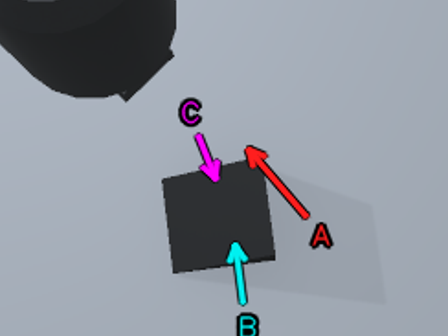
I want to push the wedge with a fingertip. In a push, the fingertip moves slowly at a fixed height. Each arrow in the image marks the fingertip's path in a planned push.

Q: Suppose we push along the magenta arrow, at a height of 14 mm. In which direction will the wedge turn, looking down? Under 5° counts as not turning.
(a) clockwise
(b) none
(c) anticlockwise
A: b
